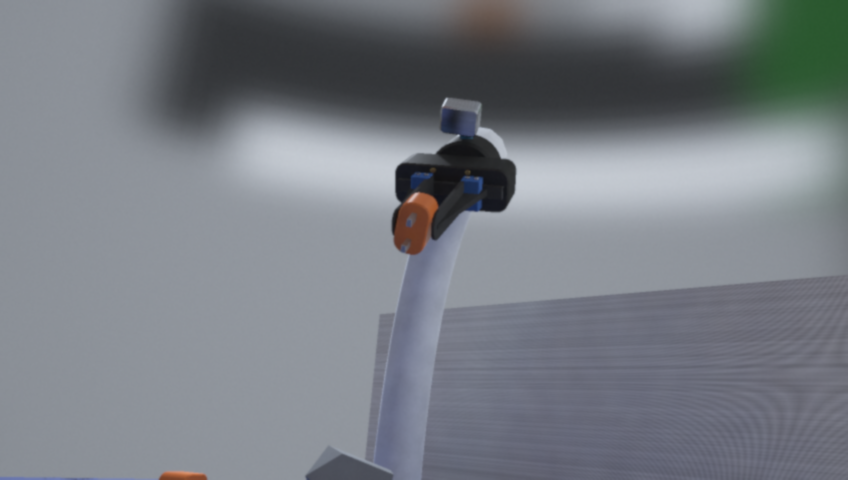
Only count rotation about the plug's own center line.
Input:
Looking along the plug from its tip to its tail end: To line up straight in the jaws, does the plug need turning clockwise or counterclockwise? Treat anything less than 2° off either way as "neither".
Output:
Counterclockwise

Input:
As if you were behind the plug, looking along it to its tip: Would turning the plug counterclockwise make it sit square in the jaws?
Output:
No

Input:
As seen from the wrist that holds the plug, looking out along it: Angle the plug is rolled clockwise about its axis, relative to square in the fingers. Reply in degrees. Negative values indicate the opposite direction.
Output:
-12

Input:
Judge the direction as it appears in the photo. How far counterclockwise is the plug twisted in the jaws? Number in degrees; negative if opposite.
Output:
-12
